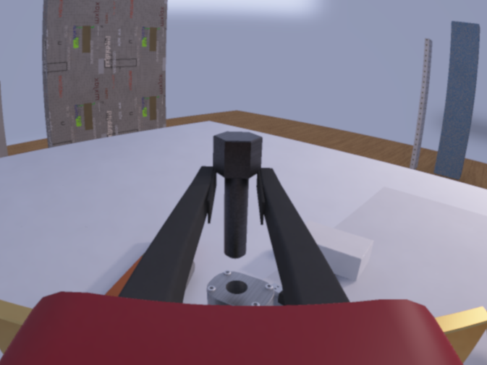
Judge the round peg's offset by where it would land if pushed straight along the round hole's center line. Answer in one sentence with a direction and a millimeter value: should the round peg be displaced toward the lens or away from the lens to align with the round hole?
It should be displaced 7 mm toward the lens.
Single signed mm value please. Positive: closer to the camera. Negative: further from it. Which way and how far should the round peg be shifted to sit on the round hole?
7
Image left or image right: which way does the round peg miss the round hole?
Image left
